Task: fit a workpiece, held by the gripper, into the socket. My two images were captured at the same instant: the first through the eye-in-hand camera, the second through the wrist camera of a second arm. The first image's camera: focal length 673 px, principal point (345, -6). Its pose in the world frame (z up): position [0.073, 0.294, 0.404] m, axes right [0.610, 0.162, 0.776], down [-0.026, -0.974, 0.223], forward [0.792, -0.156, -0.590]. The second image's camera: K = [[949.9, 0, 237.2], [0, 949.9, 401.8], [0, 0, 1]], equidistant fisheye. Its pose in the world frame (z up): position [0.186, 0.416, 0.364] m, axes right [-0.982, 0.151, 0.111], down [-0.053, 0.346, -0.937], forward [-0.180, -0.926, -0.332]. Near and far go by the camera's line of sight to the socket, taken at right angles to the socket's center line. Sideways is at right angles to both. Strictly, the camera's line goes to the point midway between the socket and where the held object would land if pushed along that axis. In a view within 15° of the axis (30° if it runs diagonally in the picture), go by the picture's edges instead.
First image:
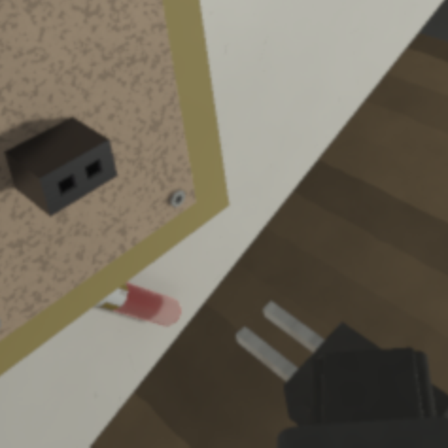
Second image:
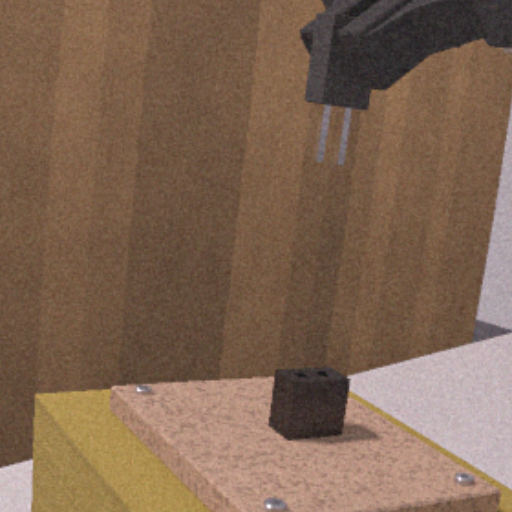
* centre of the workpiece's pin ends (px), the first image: (254, 321)
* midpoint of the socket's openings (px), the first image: (80, 177)
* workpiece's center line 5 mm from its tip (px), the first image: (280, 340)
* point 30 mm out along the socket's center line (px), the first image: (191, 255)
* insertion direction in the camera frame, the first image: [-0.78, -0.22, 0.59]
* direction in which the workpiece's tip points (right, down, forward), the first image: [-0.76, -0.23, 0.61]
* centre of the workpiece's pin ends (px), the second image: (327, 162)
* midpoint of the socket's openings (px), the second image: (313, 374)
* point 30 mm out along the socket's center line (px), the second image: (333, 228)
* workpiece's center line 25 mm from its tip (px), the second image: (346, 37)
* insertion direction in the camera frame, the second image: [-0.11, 0.94, 0.33]
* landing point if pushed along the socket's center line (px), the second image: (300, 367)
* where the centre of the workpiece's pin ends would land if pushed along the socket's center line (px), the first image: (87, 198)
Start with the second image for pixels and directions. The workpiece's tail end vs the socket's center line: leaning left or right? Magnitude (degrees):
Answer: right, 1 degree
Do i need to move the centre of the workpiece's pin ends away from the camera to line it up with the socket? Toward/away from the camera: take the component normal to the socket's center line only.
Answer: no
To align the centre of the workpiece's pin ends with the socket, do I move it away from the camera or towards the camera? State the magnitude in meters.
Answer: towards, 0.004 m
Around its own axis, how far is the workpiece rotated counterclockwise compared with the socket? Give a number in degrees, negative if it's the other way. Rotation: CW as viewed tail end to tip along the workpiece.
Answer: +3
